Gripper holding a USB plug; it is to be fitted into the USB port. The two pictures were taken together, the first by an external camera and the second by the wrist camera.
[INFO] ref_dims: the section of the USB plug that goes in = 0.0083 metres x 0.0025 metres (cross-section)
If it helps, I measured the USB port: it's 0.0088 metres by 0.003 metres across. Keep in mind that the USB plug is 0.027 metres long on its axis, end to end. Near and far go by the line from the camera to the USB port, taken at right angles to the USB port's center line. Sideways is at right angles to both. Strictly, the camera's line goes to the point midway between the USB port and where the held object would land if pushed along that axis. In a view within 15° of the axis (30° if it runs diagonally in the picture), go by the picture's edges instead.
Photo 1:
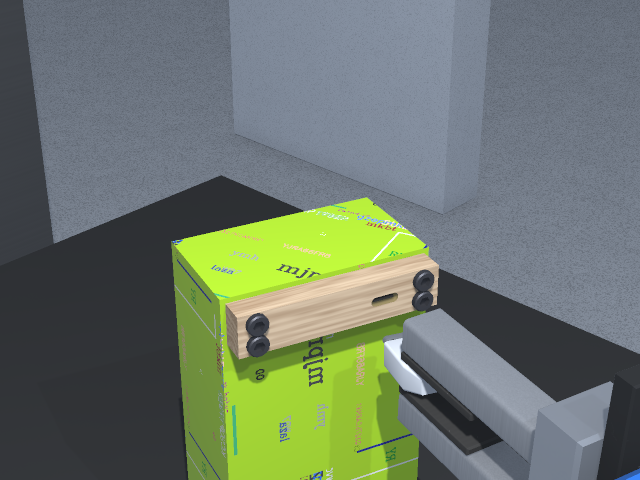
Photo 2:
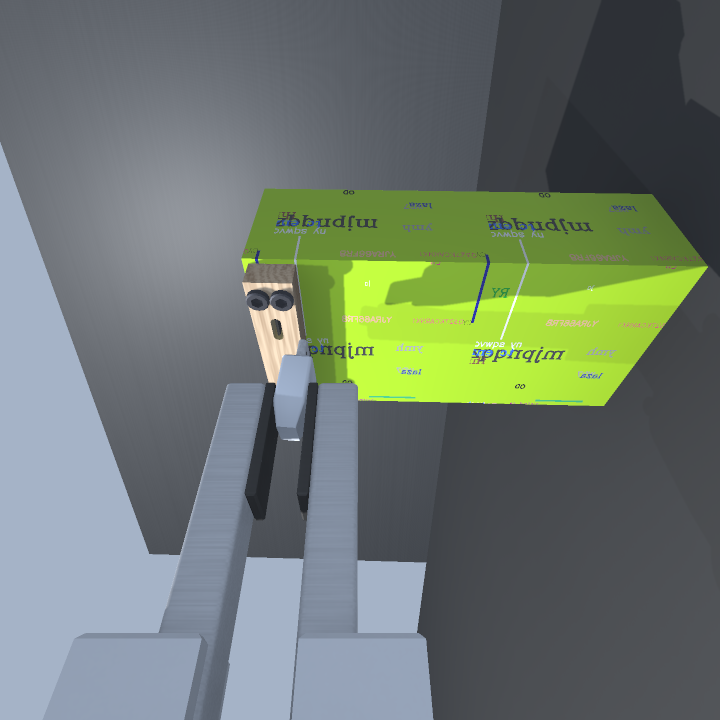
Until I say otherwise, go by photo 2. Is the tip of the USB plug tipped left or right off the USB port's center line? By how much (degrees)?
right, 1 degree
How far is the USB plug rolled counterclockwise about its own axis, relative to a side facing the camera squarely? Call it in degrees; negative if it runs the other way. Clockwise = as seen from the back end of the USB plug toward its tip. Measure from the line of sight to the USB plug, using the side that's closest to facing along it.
12
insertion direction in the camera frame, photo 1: [-0.45, -0.42, 0.79]
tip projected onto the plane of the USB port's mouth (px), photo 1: (384, 326)
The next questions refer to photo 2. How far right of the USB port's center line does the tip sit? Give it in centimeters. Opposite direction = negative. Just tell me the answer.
0.86
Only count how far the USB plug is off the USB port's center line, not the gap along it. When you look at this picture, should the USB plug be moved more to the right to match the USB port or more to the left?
left
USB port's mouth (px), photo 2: (277, 329)
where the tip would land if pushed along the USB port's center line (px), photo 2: (307, 330)
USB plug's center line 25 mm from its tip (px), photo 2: (289, 427)
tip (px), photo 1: (395, 337)
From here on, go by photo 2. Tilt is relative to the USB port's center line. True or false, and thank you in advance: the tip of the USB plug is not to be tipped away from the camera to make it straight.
False
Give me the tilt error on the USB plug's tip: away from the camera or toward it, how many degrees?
Toward the camera, 8°
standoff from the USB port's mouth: 0.67 cm
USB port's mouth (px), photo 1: (384, 299)
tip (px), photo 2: (304, 347)
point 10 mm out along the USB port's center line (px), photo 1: (402, 316)
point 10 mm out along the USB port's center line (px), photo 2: (271, 355)
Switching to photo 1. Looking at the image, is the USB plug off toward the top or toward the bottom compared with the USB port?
It's off toward the bottom of the image.
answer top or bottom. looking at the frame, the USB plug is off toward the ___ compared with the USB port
bottom
